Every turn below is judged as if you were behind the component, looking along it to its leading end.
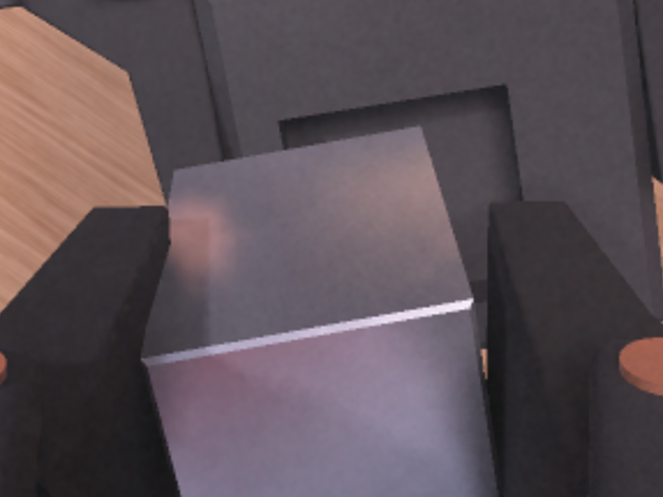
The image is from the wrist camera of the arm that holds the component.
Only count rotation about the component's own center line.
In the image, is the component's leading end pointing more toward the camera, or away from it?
away
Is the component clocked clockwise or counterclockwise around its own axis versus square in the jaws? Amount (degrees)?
8.5° counterclockwise
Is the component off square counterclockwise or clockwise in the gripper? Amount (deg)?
8.5° counterclockwise
